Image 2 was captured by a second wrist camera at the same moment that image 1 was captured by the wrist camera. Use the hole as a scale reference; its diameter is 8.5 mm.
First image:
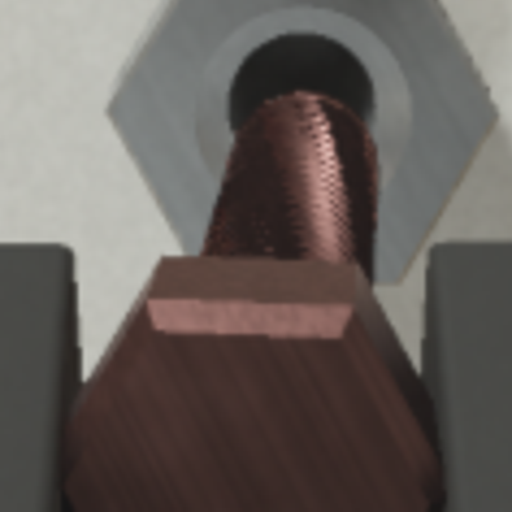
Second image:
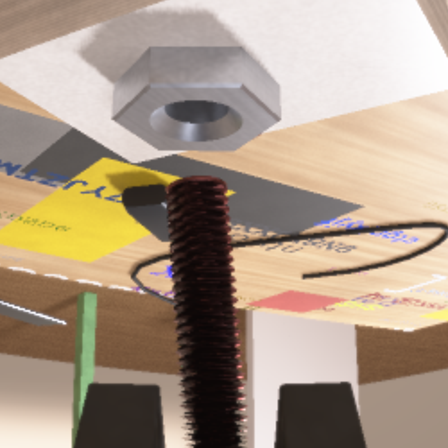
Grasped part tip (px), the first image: (305, 166)
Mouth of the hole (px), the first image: (302, 115)
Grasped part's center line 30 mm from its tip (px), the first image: (264, 387)
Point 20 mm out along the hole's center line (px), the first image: (313, 235)
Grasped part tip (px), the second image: (196, 186)
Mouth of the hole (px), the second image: (196, 121)
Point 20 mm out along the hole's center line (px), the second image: (195, 271)
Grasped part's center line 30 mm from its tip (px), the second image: (215, 428)
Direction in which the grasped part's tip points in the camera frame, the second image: [-0.08, -0.90, 0.42]
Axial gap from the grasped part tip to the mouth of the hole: 9.0 mm
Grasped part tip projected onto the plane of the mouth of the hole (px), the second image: (196, 121)
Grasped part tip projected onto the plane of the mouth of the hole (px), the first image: (301, 117)
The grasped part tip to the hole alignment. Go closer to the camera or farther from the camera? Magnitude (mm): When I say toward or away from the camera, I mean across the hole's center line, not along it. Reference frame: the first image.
Closer, 0.1 mm
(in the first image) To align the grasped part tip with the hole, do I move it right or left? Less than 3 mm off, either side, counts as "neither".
neither
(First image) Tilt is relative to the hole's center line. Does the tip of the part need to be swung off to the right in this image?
No.
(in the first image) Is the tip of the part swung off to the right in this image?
Yes.
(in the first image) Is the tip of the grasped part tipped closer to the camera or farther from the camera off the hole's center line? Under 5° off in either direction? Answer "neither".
neither
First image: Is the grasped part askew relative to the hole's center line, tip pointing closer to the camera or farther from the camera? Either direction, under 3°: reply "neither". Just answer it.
neither
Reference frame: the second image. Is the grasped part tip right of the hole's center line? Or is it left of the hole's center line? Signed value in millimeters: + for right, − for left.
0.1
